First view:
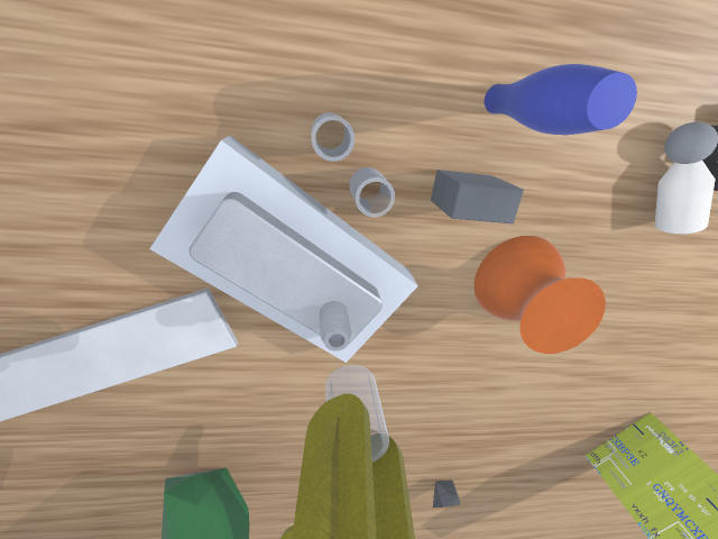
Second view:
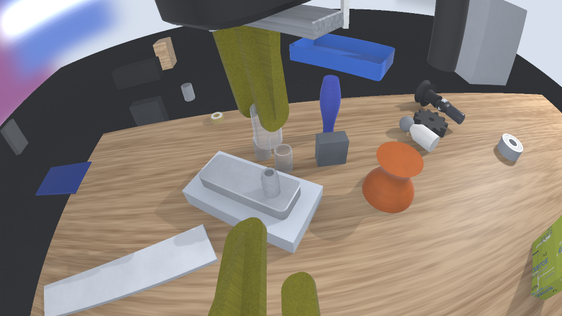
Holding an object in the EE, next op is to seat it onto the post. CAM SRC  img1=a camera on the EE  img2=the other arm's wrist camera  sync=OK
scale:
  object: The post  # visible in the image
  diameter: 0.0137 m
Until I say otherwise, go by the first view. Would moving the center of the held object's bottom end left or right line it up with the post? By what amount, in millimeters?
left, 3 mm

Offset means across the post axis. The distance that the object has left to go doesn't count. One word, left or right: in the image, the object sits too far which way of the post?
right

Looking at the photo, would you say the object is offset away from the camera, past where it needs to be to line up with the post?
No

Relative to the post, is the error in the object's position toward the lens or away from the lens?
Toward the lens
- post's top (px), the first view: [336, 340]
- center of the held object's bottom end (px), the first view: [350, 384]
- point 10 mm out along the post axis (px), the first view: [338, 355]
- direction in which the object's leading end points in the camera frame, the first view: [-0.12, -0.42, 0.90]
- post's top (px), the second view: [269, 172]
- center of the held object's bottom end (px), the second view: [268, 140]
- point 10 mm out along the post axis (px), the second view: [267, 163]
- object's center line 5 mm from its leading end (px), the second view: [268, 134]
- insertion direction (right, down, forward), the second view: [0.08, 0.72, 0.69]
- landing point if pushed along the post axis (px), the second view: [272, 170]
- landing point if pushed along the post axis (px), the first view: [343, 337]

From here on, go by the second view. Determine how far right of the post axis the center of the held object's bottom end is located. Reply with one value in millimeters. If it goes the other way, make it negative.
+3

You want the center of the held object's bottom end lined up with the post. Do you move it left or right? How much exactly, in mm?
left, 3 mm
